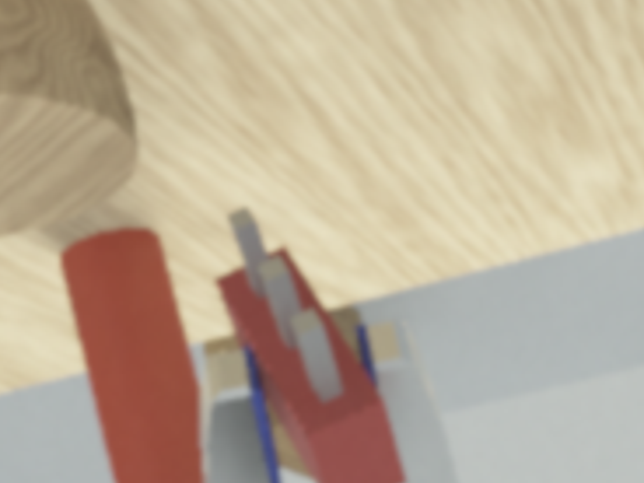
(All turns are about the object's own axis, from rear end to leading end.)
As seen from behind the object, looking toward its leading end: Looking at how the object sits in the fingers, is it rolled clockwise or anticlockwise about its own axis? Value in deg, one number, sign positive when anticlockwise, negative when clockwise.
-17
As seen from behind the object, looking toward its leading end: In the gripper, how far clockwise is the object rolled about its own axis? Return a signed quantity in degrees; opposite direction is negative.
17
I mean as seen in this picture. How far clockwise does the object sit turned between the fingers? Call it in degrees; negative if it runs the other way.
-17
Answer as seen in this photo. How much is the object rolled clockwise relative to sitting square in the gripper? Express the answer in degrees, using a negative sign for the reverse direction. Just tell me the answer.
-17
